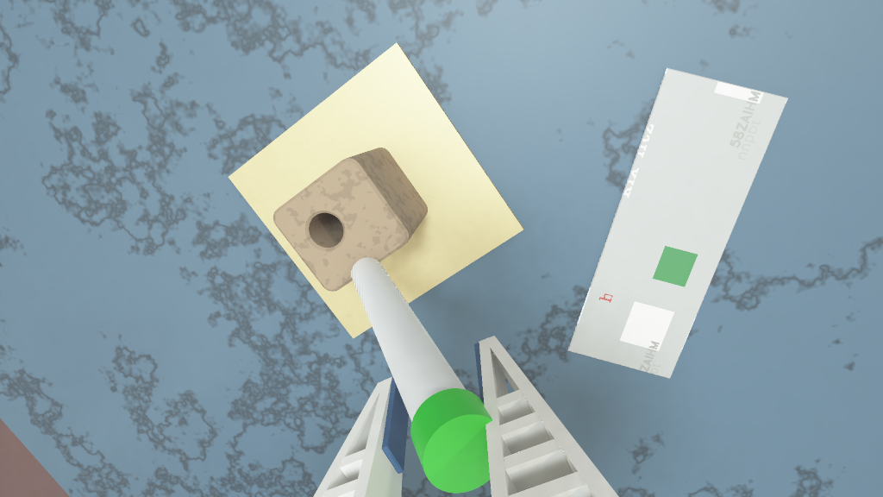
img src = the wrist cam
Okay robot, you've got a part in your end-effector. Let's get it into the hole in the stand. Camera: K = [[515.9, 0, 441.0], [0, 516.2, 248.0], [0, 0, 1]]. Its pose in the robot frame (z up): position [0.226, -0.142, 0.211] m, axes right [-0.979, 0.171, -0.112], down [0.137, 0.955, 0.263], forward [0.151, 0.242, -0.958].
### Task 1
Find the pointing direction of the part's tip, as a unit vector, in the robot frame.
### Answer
[0.38, -0.03, -0.92]
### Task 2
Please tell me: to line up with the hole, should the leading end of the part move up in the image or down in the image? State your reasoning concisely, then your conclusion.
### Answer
Tip at [367, 272], hole at [325, 231]
Gap along the axis ≈ 2.0 mm
Pushed straight in, it lands at [368, 270]
Its miss has a component of 38.2 px down in the image
Scale that way ≈ 2.9 px/mm
Offset = 38.2 / 2.9 = 13.2 mm
Answer: up
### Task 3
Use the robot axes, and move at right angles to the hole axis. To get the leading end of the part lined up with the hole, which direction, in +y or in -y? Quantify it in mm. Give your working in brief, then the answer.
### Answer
Move right ≈ -14.2 mm, along [-0.99, 0.17, 0.00]
Move down in the image ≈ -13.1 mm, along [0.17, 0.99, 0.00]
y: -14.2 × 0.17 + -13.1 × 0.99 = -15.4 mm
Answer: -y, 15.4 mm
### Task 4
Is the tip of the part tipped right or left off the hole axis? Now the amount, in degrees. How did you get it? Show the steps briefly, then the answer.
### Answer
Tip at [367, 272]
50 mm back along its center line: [396, 327]
If it were straight, that would be at [314, 336]
The difference has a component of 78.2 px right
At about 4.09 px/mm, that's 78.2 / 4.09 = 19.1 mm
Its back end leans asin(19.1 / 50) = 22° that way, so its tip points left
Answer: left, 22 degrees
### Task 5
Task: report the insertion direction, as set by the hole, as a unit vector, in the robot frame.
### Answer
[0.00, 0.00, -1.00]
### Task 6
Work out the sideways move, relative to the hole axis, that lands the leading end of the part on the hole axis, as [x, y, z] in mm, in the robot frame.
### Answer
[11.7, -15.4, 0.0]
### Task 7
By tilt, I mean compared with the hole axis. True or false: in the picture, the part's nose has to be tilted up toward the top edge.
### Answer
True
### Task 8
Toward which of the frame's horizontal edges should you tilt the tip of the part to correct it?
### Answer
Toward the top edge
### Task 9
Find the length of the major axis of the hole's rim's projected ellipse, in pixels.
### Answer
37 px
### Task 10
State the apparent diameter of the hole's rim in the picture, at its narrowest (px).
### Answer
33 px
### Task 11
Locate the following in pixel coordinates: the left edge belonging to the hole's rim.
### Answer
[307, 230]
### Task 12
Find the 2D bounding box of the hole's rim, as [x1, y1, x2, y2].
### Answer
[307, 213, 342, 248]
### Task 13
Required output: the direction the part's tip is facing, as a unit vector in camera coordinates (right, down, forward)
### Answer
[-0.28, -0.22, 0.94]
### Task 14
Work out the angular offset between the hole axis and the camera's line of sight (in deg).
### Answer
23 degrees
